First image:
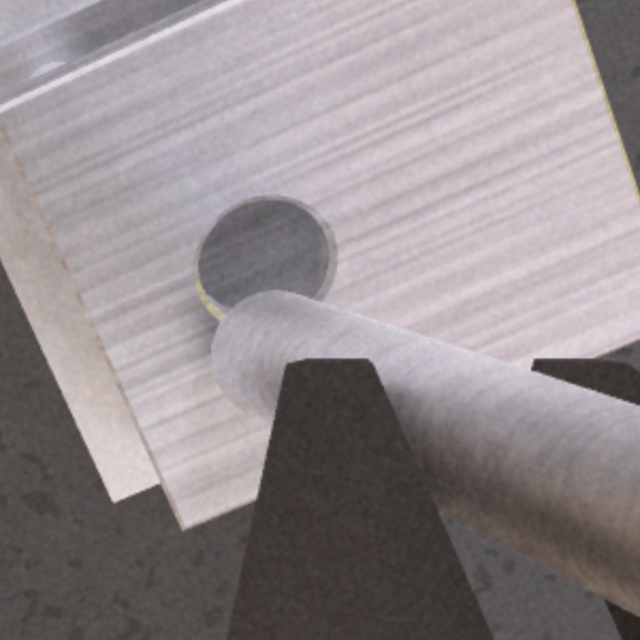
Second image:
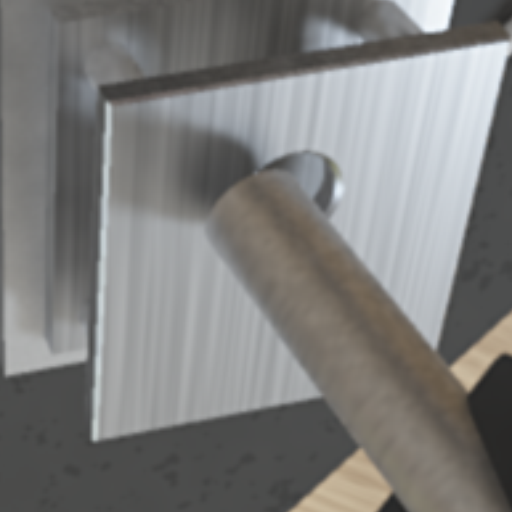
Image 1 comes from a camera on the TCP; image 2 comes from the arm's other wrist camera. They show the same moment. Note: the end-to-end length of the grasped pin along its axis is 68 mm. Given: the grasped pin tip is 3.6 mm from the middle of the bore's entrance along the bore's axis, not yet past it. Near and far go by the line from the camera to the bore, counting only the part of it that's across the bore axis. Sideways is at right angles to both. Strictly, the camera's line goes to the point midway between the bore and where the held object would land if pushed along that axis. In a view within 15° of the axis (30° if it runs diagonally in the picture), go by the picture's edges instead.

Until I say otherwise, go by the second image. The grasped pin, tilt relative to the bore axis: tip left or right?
Left
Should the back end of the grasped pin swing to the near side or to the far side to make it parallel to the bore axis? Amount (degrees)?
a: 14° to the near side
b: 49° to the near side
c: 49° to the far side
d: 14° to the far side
a
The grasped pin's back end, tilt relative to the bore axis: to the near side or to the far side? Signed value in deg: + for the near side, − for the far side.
-14
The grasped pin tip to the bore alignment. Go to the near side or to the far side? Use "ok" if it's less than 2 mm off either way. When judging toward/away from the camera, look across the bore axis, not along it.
Far side
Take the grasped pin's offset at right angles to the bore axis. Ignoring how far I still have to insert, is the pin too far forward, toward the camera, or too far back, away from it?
It's too far forward.
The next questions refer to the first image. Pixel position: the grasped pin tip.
(272, 353)
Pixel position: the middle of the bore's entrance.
(265, 264)
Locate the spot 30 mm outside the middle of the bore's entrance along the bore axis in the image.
(368, 412)
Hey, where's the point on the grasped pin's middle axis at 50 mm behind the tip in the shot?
(576, 481)
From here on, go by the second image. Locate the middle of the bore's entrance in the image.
(289, 200)
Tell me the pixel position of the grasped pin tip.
(250, 210)
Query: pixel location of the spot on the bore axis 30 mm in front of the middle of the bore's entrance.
(425, 387)
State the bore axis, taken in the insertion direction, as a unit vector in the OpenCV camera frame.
[-0.23, -0.66, 0.71]
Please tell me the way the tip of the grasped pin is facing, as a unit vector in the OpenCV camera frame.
[-0.40, -0.74, 0.54]
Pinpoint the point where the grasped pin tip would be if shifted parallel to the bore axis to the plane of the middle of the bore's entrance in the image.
(237, 190)
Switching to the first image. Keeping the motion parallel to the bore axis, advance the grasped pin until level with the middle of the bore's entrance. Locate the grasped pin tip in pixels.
(262, 337)
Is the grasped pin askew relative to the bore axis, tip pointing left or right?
Left
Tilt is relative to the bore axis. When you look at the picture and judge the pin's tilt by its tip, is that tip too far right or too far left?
The tip is too far left.
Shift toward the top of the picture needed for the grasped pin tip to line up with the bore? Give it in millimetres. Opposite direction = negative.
6.3
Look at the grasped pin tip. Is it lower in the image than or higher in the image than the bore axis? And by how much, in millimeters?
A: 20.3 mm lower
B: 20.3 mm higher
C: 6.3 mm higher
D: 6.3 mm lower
D
